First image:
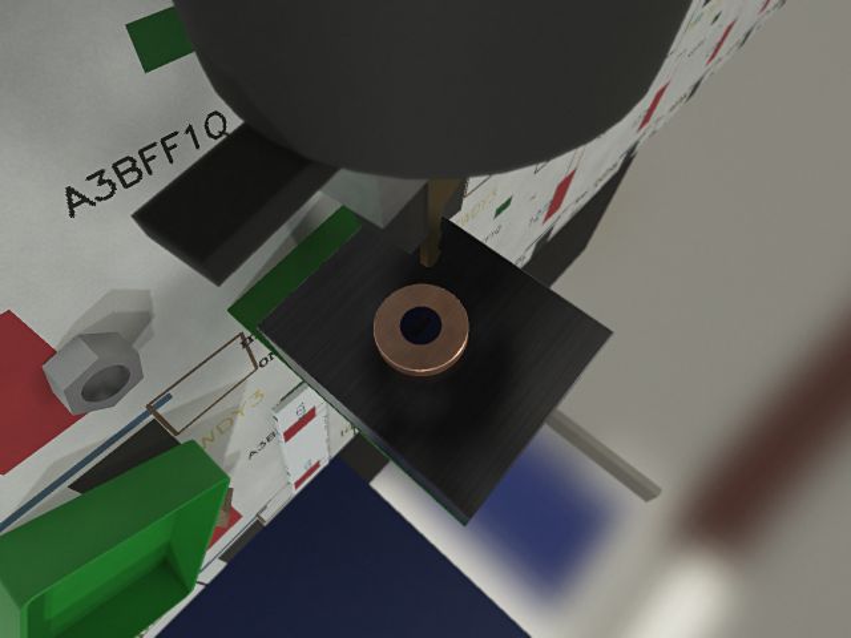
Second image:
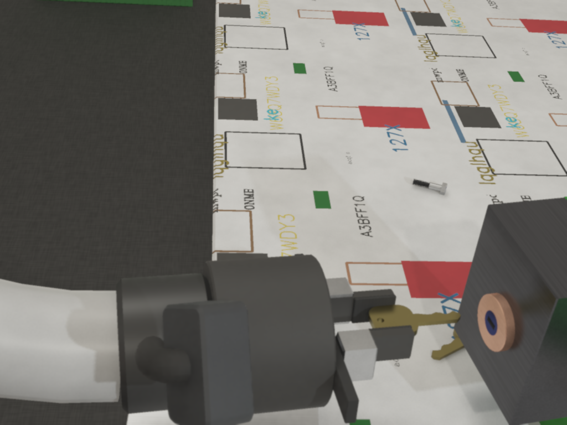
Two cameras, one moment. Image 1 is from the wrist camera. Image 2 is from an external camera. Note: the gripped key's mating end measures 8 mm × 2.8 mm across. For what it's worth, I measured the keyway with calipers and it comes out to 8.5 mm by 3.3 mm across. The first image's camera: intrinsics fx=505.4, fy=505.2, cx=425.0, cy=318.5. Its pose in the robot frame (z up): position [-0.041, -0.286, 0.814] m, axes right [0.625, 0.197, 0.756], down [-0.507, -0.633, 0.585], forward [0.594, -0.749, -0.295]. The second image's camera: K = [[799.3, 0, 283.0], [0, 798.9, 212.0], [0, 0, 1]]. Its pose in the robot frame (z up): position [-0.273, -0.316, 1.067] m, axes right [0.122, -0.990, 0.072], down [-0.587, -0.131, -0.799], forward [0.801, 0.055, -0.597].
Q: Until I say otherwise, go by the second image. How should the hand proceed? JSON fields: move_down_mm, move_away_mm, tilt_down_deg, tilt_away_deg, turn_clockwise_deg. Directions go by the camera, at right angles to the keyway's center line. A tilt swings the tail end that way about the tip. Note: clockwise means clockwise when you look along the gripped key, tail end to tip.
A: {"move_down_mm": 5.9, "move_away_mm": -18.1, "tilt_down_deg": 2, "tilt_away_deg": -2, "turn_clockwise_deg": 5}
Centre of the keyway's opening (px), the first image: x=420, y=325
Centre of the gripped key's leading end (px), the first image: x=431, y=261
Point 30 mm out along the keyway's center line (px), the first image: x=415, y=282
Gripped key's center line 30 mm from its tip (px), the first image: x=432, y=202
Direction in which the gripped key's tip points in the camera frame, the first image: [0.00, 0.44, 0.90]
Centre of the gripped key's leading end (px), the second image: x=459, y=316
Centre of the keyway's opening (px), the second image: x=491, y=322
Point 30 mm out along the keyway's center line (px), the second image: x=440, y=329
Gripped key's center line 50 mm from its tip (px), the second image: x=375, y=323
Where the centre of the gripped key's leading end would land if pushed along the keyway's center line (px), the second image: x=474, y=314
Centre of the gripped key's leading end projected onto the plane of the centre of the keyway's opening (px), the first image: x=431, y=275
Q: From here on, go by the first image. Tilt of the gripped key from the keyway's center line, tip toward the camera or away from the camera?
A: Toward
